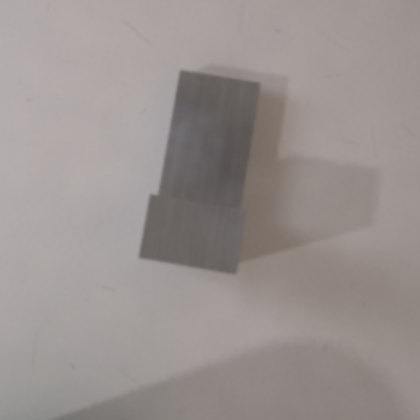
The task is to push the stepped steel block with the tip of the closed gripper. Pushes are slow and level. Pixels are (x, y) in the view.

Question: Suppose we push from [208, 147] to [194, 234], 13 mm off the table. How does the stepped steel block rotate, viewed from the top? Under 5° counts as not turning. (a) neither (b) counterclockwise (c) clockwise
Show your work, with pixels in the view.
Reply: In the view, it goes mostly down.
The center of mass is at [199, 197].
The push's line passes through the center of mass.
Pushing down, through the center of mass, slides it with almost no turn.
Answer: a
